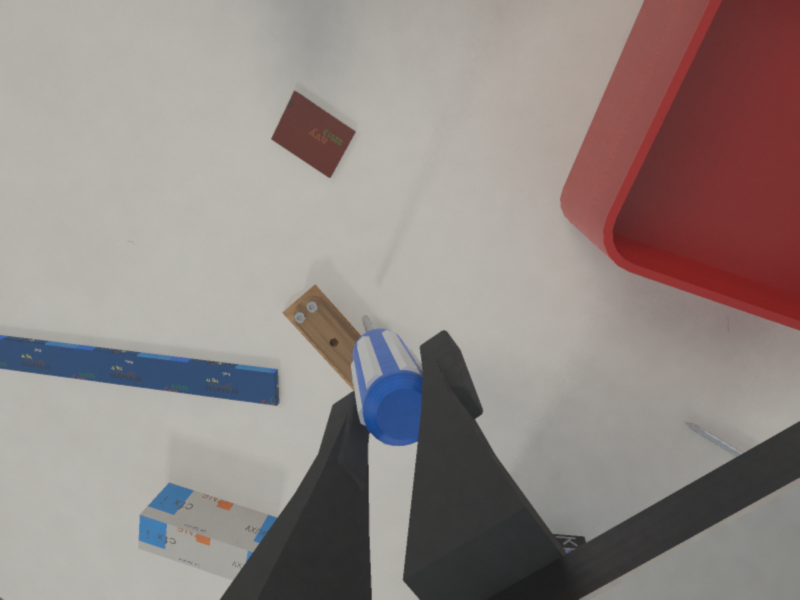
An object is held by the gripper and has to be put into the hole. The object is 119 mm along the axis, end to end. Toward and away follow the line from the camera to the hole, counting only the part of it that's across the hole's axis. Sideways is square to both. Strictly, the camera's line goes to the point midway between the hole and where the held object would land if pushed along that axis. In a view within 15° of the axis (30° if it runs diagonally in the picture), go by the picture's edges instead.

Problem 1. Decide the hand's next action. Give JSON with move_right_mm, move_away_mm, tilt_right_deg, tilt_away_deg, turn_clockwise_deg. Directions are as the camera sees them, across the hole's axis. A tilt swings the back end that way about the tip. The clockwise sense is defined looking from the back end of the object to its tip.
{"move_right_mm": -9.5, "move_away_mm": 17.9, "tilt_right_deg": -7, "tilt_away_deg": 6, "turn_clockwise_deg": -4}
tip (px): (365, 318)
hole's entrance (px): (334, 342)
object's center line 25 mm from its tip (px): (369, 329)
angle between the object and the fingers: 9.8°
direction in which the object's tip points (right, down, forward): [-0.14, -0.15, 0.98]
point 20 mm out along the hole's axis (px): (327, 355)
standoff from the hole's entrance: 1.9 mm
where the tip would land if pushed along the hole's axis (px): (365, 317)
